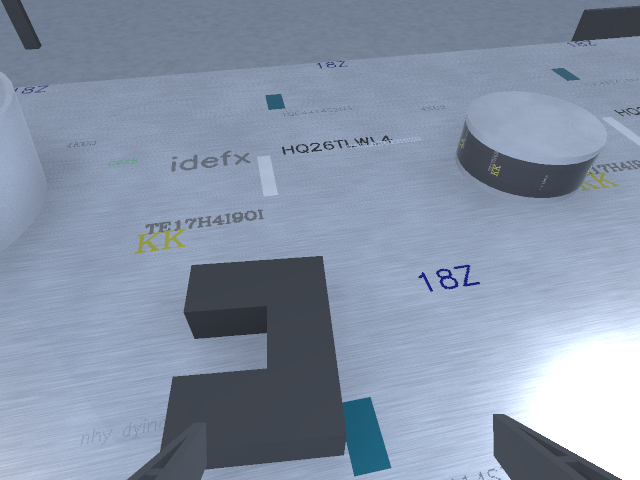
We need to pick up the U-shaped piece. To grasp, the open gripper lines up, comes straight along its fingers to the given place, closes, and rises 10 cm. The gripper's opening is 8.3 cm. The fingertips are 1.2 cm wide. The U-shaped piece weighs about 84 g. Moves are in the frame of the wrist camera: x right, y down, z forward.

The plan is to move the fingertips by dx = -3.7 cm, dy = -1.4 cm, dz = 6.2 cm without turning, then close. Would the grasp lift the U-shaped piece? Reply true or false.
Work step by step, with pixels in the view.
Open fingertips: (160, 341) and (349, 337)
Their height above the table: 1.1 cm
Way in: clear.
The fingers overlap it by 2.2 cm from their tips.
Width at the pads: 6.3 cm
Once gripped, the pads press on it head-on.
Weight: about 84 g
Center of mass: (267, 348)
The pads can hold that.
Answer: true

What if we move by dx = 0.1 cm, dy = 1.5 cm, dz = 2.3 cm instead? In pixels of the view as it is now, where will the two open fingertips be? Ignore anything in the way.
(227, 453) and (468, 446)

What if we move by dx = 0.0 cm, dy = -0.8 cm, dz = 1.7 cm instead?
(220, 395) and (471, 388)
